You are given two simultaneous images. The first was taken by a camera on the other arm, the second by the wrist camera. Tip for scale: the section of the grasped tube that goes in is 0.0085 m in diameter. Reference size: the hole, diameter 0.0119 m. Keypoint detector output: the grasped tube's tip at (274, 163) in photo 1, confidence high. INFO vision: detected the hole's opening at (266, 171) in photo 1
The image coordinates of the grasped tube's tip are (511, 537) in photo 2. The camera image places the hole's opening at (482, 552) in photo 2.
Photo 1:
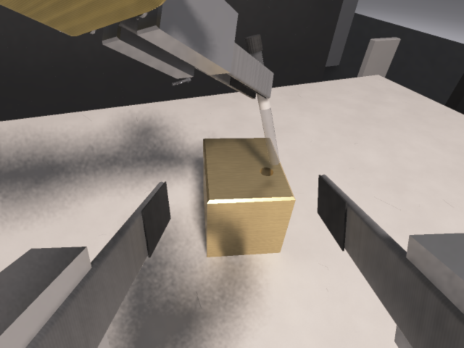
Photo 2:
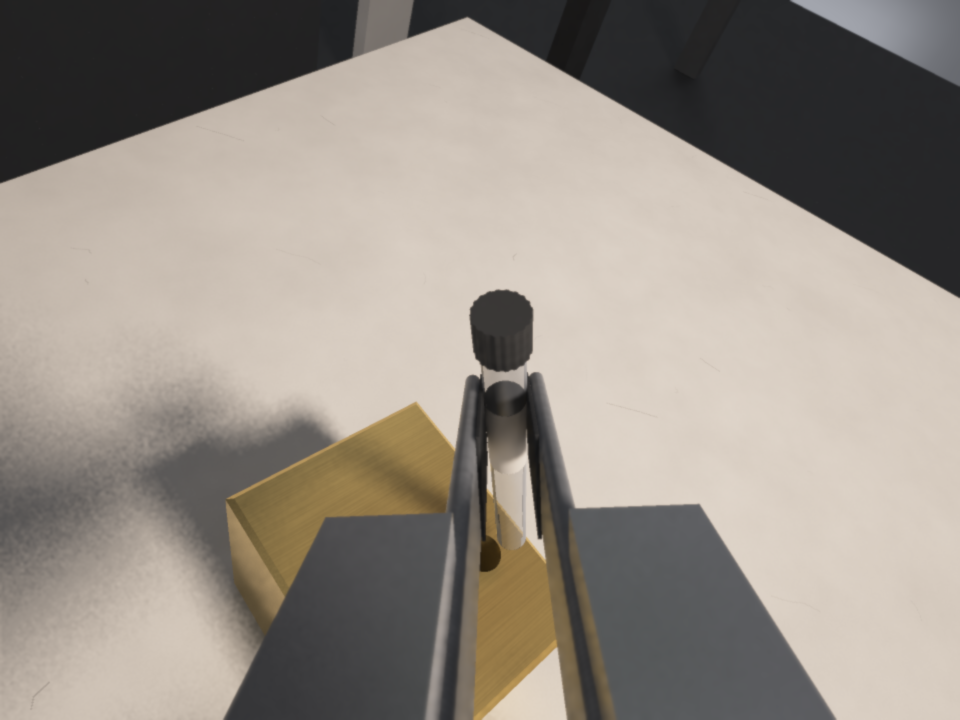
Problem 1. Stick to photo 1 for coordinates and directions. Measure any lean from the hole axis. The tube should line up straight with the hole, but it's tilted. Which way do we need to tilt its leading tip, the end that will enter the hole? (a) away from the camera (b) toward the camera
a

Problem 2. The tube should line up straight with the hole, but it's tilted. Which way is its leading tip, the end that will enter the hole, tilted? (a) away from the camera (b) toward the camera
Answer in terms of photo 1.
b

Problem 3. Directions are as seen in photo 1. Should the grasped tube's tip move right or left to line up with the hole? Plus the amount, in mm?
Left, 5.4 mm

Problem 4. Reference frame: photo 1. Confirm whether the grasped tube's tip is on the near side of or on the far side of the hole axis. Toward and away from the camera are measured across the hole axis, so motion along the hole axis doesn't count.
Near side
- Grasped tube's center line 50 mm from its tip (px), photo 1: (264, 105)
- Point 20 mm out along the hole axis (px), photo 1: (270, 153)
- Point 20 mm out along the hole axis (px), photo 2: (501, 525)
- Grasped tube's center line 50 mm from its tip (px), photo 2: (507, 454)
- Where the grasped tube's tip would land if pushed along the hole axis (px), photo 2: (499, 552)
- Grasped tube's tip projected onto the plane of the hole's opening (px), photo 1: (272, 173)
